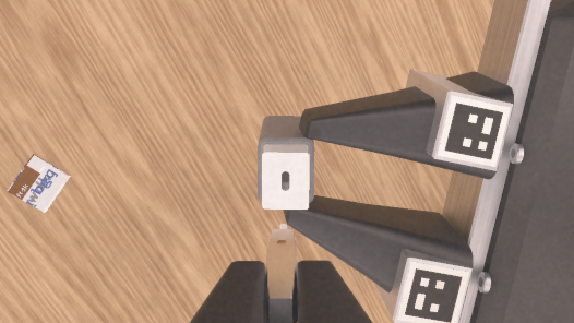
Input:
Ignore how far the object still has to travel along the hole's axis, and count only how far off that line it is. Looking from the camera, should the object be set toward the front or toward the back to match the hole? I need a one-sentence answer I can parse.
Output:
It should be set toward the back.
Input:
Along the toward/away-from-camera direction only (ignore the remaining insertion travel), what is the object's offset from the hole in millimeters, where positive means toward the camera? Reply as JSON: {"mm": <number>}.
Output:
{"mm": 4.8}
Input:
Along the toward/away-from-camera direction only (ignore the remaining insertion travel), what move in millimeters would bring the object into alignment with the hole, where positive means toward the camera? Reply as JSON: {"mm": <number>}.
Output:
{"mm": -4.8}
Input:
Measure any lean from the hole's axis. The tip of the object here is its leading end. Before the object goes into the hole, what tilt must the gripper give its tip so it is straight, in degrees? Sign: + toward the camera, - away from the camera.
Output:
+3.5°
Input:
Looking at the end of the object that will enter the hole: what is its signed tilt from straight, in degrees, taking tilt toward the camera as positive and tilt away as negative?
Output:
-3.5°
